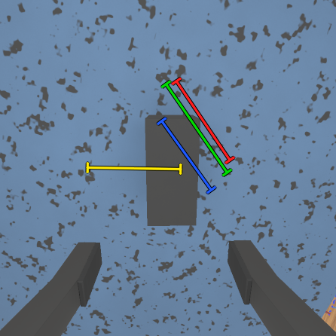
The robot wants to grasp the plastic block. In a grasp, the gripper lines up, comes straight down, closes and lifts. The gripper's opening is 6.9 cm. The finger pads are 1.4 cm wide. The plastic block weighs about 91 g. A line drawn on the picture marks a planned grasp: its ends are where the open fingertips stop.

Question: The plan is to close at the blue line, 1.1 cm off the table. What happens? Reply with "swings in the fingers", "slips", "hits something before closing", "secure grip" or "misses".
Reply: hits something before closing
